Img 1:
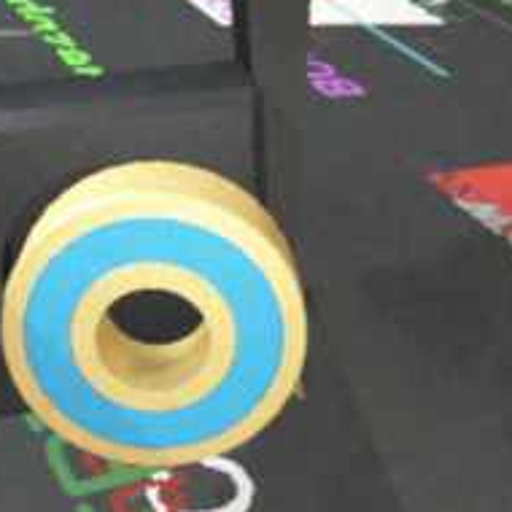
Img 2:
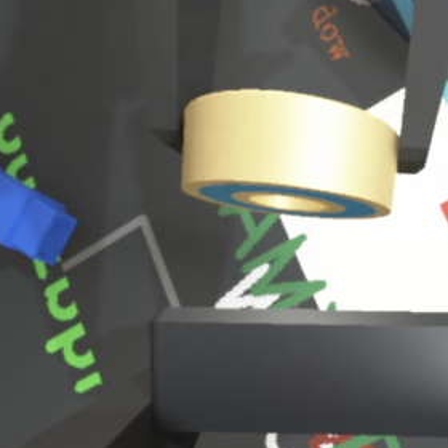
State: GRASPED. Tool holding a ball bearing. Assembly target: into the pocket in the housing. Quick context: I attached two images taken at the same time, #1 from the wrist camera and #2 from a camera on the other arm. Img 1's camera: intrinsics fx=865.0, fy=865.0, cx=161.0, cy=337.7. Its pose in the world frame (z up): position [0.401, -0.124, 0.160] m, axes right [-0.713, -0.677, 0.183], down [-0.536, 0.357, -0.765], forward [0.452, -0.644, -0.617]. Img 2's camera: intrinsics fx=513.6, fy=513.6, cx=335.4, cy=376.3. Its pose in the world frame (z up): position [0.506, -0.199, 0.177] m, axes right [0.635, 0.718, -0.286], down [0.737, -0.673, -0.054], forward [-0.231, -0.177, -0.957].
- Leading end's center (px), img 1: (157, 298)
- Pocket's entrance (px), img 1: (123, 277)
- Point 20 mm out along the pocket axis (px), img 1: (125, 342)
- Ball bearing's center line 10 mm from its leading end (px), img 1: (153, 332)
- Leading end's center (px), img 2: (288, 203)
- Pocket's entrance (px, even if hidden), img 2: (317, 312)
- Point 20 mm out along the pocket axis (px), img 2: (318, 207)
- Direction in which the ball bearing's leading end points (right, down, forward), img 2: [-0.10, 0.98, 0.18]
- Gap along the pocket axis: 19.4 mm
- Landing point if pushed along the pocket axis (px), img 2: (288, 311)
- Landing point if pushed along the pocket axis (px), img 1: (151, 239)

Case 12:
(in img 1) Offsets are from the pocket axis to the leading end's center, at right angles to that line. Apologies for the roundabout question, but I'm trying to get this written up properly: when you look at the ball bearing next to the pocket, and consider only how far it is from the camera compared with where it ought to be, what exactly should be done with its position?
Move it farther from the camera

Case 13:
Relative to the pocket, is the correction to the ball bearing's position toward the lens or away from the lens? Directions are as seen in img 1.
Away from the lens

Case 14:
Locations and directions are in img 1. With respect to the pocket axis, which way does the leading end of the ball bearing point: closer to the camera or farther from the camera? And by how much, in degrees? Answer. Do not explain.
Farther, 4°

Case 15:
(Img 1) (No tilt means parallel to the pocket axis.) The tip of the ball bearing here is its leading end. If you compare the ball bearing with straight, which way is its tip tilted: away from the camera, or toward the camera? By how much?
Away from the camera, 4 degrees
